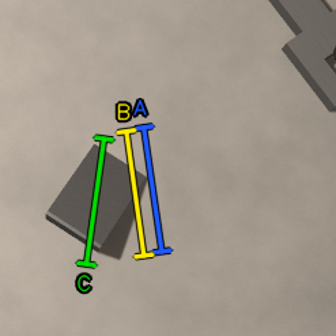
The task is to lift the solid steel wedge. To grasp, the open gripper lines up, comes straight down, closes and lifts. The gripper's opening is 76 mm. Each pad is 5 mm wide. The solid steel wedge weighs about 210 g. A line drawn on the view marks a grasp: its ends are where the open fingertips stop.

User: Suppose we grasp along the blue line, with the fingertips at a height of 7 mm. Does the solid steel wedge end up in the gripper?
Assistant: No
